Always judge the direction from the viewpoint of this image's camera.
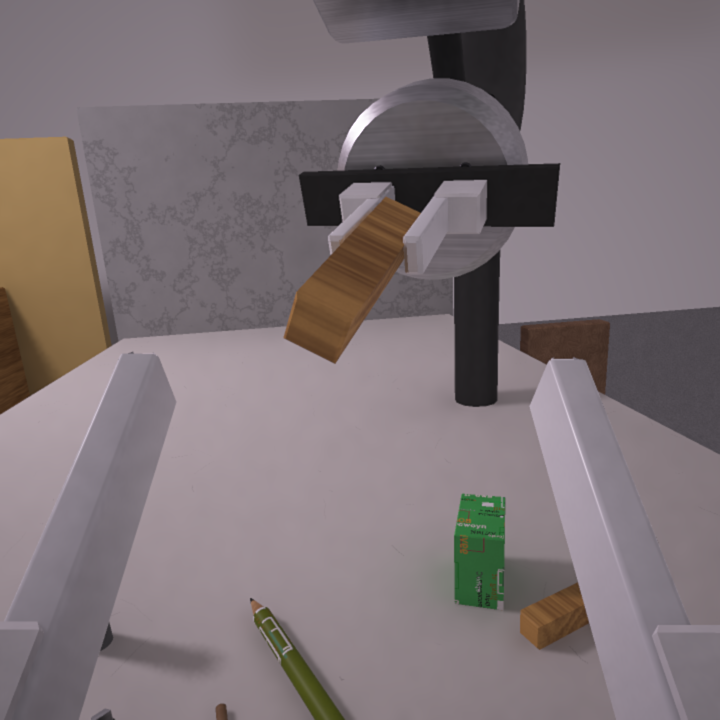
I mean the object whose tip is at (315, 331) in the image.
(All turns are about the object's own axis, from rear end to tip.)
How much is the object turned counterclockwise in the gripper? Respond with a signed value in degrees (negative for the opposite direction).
-26.0
